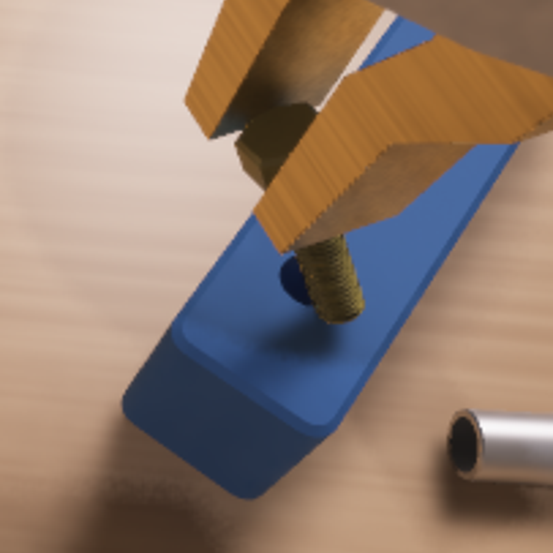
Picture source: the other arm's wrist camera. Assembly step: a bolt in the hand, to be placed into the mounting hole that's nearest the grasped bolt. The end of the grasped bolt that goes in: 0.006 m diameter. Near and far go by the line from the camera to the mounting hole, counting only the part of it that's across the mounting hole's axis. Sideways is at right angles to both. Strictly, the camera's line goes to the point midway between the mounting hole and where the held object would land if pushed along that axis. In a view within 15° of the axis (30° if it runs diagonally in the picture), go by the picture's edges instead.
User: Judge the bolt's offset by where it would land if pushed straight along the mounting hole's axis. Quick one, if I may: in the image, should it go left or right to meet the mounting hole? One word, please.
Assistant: left
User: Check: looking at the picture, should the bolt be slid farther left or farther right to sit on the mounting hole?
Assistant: Farther left
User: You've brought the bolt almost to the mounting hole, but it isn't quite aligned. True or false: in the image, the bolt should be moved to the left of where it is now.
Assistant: True
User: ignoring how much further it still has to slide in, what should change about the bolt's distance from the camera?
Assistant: make it farther
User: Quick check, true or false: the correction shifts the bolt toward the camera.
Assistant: False
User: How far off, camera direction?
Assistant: 2.2 mm too close to the camera.
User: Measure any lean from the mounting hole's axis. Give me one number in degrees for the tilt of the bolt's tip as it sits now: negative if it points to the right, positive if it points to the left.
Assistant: -32°
